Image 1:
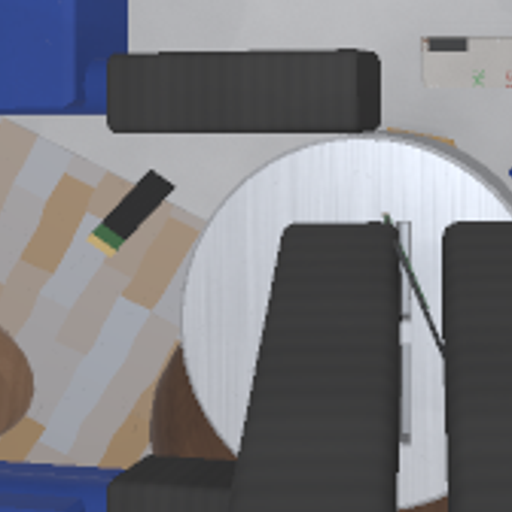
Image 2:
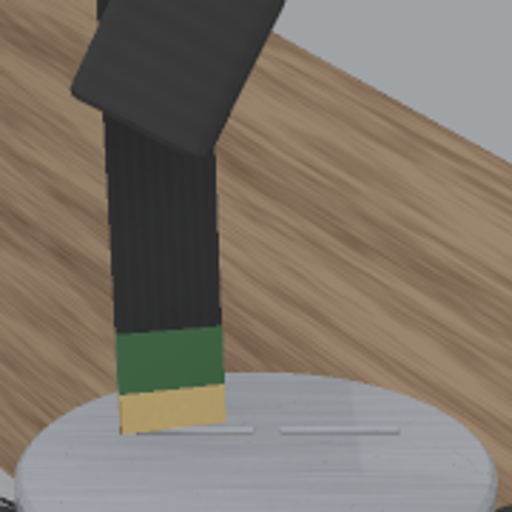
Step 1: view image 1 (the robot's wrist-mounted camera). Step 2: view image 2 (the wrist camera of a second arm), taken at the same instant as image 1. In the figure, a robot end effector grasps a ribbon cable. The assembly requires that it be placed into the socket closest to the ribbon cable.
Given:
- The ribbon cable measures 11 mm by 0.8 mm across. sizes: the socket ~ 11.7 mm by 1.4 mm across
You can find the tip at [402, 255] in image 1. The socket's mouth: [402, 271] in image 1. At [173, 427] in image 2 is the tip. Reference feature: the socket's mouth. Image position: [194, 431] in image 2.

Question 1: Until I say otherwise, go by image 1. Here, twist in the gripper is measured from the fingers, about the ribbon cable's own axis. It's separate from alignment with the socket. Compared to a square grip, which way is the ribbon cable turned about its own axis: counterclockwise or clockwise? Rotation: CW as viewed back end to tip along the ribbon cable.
Counterclockwise
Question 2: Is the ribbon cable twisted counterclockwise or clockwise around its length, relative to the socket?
Counterclockwise
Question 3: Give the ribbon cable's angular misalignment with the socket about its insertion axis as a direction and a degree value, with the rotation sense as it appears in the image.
anticlockwise 23 deg
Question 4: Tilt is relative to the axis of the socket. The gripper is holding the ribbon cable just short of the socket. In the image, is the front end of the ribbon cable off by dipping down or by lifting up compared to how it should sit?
down
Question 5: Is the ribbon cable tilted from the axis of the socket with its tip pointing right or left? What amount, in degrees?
10 degrees left
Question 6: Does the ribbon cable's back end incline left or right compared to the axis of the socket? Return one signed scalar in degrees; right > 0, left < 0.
10
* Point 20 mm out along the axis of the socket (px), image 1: [375, 302]
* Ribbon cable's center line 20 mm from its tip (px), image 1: [411, 276]
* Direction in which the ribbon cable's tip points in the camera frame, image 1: [-0.08, 0.06, 1.00]
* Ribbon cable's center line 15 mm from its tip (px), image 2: [167, 280]
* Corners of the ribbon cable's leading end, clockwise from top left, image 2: [119, 433], [223, 420], [226, 422], [122, 434]
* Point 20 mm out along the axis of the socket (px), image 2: [189, 238]
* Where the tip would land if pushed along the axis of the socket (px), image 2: [173, 431]
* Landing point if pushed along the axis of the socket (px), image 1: [403, 254]
